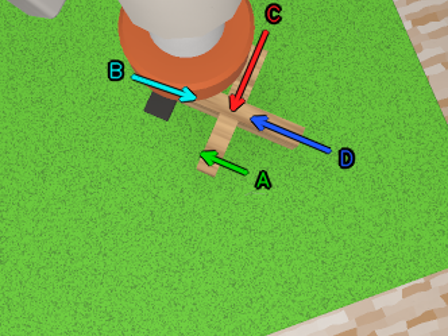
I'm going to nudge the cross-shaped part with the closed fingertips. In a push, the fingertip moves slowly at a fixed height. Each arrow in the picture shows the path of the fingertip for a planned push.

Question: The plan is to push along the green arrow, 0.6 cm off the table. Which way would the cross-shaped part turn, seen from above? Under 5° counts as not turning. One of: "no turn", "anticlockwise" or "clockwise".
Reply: clockwise
